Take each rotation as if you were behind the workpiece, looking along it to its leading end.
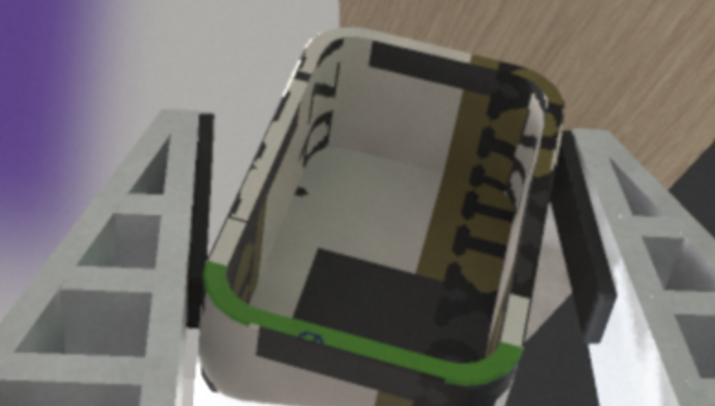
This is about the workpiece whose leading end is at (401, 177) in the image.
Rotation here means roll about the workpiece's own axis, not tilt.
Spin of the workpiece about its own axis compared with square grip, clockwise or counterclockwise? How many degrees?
Counterclockwise, 16.4°
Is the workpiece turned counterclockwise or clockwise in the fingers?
Counterclockwise
